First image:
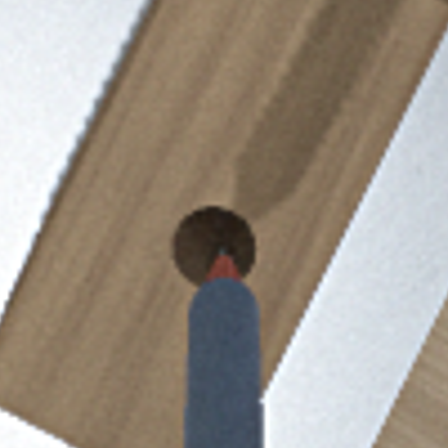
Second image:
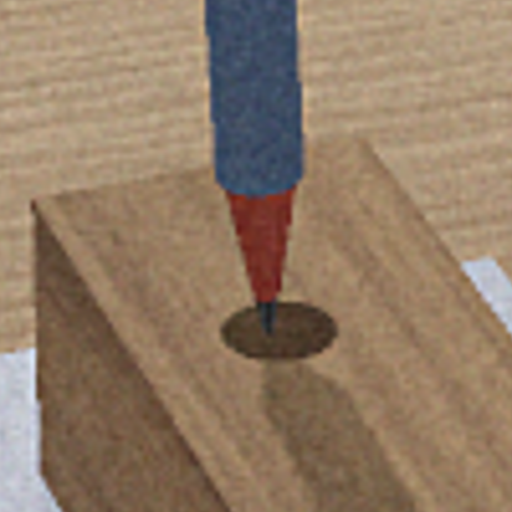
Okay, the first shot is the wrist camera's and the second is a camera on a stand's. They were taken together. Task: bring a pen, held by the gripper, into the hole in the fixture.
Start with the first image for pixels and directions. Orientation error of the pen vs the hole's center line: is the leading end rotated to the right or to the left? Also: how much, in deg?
Left, 3 degrees
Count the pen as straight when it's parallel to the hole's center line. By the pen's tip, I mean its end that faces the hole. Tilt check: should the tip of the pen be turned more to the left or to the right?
right
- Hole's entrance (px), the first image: [214, 248]
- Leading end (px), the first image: [223, 250]
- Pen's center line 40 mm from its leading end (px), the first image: [223, 430]
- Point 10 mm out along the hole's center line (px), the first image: [208, 286]
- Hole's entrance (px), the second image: [279, 331]
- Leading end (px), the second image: [268, 334]
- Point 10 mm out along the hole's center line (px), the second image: [278, 227]
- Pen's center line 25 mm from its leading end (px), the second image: [254, 75]
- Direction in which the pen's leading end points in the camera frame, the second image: [-0.01, 0.89, 0.46]
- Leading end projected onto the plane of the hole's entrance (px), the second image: [268, 335]
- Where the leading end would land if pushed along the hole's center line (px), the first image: [224, 250]
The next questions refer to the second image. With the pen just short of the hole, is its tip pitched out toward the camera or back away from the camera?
Back away from the camera
